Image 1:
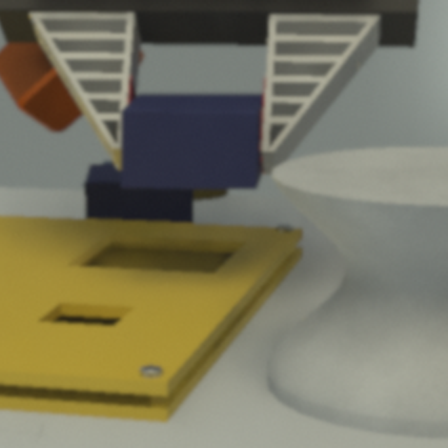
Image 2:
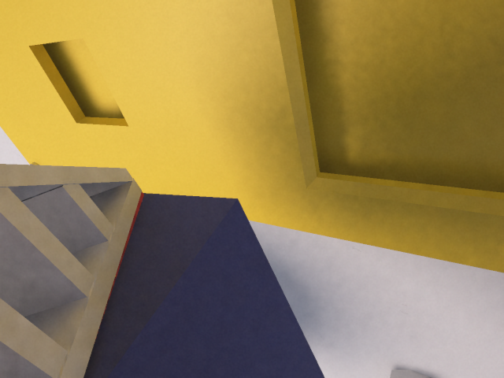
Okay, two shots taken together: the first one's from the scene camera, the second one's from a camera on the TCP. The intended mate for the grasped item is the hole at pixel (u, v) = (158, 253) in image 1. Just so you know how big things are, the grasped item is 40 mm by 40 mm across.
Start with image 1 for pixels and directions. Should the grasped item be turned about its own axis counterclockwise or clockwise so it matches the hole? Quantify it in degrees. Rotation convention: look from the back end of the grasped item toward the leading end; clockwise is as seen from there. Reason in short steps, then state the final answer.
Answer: Across its leading end, its midline runs from [130, 176] to [261, 178]
Matched to the hole, that would run from [131, 175] to [259, 179]
So it's rolled about 8° counterclockwise
Answer: 8° clockwise
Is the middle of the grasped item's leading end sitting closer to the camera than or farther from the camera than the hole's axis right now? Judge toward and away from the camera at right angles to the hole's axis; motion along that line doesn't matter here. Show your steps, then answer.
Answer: Image 1: leading end at [195, 177], hole at [158, 253]
Image 2: leading end at [186, 282], hole at [448, 76]
Let g be the gap along the axis, d the offset away from image 1's camera, and s the offset to the right in image 1
s ≈ 11.5 mm
In image 1 it looks 23.1 mm out along the axis: 0.98 g + 0.21 d = 23.1
In image 2 it looks -30.3 mm across the axis (right is positive): 0.93 d + 0.36 s = -30.3
Solving: g = 31.5 mm, d = -37.0 mm
Answer: closer
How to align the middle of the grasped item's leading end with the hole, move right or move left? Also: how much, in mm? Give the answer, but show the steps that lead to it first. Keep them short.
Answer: Leading end at [195, 177], hole at [158, 253]
Gap along the axis ≈ 31.7 mm
Pushed straight in, it lands at [194, 278]
Its miss has a component of 36.0 px right
Scale that way ≈ 3.12 px/mm
Offset = 36.0 / 3.12 = 11.5 mm
Answer: 11.5 mm left
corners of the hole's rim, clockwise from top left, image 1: [73, 264], [111, 236], [240, 242], [210, 271]
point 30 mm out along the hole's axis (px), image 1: [158, 163]
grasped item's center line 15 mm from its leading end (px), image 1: [195, 128]
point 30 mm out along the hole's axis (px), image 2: [408, 231]
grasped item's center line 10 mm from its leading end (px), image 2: [148, 335]
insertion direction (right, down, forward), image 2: [0.47, -0.65, 0.60]
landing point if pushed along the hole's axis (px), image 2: [267, 167]
